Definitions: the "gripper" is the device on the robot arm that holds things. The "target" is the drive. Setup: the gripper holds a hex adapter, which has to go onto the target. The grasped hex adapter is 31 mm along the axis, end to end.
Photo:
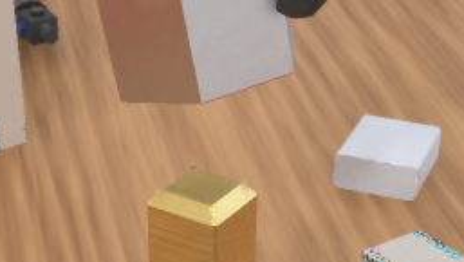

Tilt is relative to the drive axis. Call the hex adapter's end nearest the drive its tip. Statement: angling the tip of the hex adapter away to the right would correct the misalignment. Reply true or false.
false
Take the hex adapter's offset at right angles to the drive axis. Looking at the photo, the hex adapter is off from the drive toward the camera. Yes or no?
No
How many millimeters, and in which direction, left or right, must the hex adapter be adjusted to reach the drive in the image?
1.2 mm, left
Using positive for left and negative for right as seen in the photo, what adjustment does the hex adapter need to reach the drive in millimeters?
+1.2 mm
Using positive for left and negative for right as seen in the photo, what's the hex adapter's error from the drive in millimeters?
-1.2 mm
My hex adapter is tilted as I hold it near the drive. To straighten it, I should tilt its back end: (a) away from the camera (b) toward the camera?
b
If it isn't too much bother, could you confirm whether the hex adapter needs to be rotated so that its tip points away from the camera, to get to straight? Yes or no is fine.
Yes
